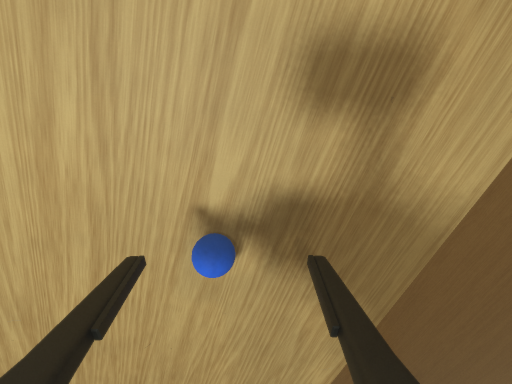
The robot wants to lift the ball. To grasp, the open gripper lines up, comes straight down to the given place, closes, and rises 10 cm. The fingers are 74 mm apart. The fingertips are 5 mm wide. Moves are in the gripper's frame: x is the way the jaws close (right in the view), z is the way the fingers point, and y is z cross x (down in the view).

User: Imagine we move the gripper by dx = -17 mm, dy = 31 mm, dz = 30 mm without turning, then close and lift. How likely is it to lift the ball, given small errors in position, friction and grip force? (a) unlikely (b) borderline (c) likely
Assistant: a
